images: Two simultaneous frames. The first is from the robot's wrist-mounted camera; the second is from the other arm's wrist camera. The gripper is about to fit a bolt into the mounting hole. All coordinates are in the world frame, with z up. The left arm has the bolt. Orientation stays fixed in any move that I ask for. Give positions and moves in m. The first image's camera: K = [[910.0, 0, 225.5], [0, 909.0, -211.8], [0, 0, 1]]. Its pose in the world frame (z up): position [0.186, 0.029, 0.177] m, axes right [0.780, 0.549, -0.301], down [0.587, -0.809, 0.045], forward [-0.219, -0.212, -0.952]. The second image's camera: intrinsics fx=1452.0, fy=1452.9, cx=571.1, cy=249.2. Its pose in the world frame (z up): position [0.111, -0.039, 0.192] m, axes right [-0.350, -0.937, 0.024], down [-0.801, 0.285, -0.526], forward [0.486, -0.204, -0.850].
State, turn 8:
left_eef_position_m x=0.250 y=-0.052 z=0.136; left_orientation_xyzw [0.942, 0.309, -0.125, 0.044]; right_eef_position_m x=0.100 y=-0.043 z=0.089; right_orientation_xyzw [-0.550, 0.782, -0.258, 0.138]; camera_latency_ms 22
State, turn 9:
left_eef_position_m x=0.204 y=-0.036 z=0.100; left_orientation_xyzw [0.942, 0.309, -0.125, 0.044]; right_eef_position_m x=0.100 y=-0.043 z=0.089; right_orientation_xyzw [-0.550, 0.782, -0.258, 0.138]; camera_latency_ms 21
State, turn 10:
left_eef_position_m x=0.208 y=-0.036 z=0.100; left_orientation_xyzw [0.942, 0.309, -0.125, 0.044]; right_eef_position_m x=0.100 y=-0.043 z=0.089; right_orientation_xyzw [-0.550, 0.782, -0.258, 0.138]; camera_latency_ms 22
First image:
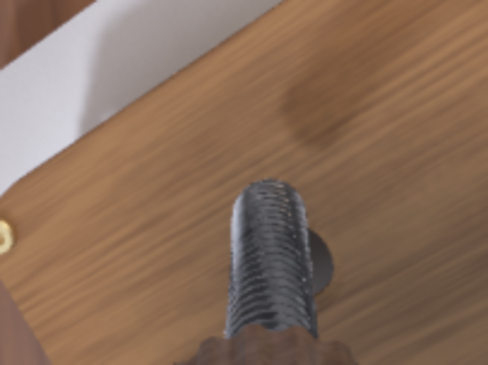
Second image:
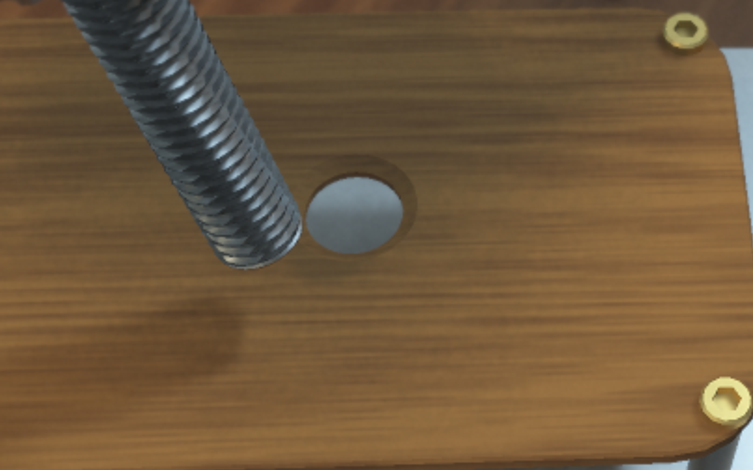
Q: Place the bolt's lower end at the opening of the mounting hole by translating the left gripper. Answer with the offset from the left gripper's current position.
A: x=0.008 y=-0.011 z=-0.012

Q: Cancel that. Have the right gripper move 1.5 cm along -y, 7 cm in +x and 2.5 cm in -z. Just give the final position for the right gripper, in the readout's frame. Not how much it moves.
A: x=0.170 y=-0.058 z=0.064

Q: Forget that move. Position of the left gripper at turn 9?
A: x=0.204 y=-0.036 z=0.100
